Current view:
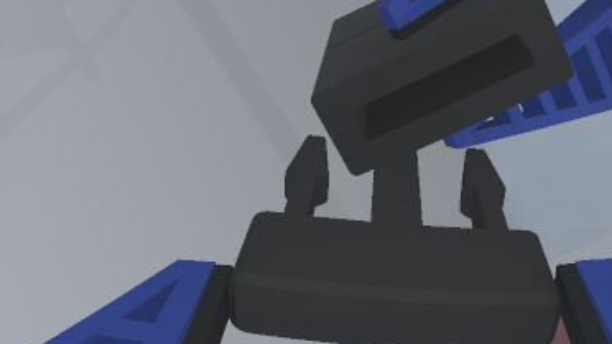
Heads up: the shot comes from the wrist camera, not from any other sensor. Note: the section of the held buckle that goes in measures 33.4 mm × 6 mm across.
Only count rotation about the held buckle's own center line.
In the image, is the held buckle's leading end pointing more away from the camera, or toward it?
away
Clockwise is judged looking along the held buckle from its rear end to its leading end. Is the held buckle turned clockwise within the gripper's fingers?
yes
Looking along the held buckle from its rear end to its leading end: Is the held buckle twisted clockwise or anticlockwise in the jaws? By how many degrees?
clockwise, 5 degrees
